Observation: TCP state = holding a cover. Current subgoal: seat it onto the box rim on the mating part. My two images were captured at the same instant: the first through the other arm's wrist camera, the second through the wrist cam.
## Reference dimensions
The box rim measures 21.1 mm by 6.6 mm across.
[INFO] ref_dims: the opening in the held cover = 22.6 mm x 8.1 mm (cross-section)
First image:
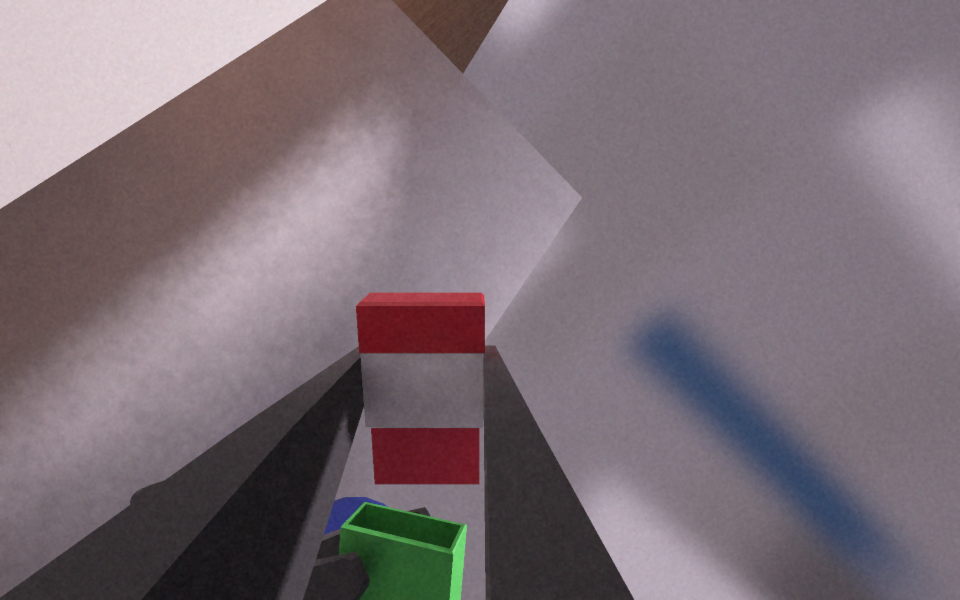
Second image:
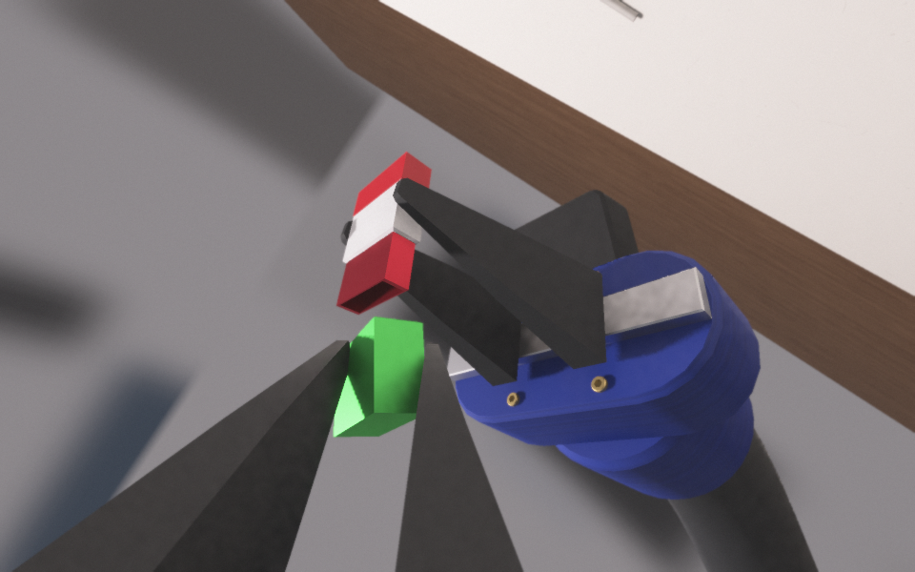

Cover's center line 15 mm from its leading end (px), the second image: (376, 411)
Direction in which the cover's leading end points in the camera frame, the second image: [-0.09, -0.89, 0.46]
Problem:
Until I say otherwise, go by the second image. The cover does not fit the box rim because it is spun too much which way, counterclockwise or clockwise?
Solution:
counterclockwise
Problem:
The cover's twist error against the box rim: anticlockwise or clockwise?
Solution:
The twist error is anticlockwise.
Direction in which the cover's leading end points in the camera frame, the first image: [0.08, -0.99, -0.09]
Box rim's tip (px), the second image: (370, 298)
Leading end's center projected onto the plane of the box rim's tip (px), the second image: (385, 292)
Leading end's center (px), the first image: (405, 524)
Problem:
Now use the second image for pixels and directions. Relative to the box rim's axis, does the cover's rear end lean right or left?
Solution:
Right
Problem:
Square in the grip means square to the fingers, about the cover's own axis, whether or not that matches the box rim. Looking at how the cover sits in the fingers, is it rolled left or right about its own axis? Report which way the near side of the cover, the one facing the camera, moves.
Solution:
Right
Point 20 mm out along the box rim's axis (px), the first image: (431, 554)
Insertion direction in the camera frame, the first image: [0.00, -0.97, -0.24]
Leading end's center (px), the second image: (376, 340)
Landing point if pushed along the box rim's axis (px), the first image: (402, 476)
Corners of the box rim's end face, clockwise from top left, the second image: (336, 305), (384, 278), (408, 289), (358, 315)
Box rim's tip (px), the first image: (428, 474)
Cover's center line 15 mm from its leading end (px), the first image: (400, 590)
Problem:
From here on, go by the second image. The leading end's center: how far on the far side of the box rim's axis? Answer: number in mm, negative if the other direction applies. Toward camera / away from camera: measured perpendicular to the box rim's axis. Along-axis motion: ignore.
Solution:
-4
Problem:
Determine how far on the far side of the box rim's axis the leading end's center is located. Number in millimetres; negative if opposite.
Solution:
-4
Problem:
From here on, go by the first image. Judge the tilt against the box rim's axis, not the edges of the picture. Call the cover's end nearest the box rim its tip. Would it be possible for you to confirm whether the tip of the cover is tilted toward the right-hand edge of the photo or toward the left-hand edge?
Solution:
It is tilted toward the right-hand edge.
